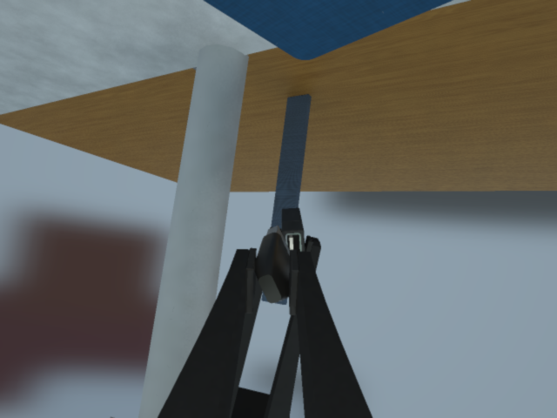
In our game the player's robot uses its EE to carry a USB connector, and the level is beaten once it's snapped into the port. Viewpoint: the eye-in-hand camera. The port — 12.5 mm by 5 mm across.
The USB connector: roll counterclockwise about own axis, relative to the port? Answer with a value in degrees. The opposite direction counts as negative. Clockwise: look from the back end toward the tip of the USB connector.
20
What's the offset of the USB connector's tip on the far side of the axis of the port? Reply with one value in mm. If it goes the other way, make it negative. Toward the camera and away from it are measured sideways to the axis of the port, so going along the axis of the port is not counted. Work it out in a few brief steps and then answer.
Tip at (279, 240), port at (293, 249)
Gap along the axis ≈ 5.8 mm
Pushed straight in, it lands at (279, 236)
Its miss has a component of 13.6 px closer to the camera
Scale that way ≈ 2.32 px/mm
Offset = 13.6 / 2.32 = 5.9 mm
Final answer: -5.9
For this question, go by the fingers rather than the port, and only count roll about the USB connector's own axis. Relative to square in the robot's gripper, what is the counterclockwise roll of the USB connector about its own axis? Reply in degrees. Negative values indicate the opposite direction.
26
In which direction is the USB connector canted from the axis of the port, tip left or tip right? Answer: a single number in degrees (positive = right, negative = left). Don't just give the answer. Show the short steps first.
Tip at (279, 240)
30 mm back along its center line: (273, 269)
If it were straight, that would be at (278, 269)
The difference has a component of 5.2 px left
At about 3.1 px/mm, that's 5.2 / 3.1 = 1.7 mm
Its back end leans asin(1.7 / 30) = 3° that way, so its tip points right
Final answer: 3
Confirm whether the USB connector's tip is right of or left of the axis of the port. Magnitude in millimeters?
5.8 mm left
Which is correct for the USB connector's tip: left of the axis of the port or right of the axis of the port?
Left
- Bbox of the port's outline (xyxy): [286, 234, 300, 263]
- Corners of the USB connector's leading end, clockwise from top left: (267, 229), (278, 225), (290, 251), (279, 255)
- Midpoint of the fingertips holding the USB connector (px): (272, 268)
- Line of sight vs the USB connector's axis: 19°
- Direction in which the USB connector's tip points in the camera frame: [0.06, -0.24, 0.97]
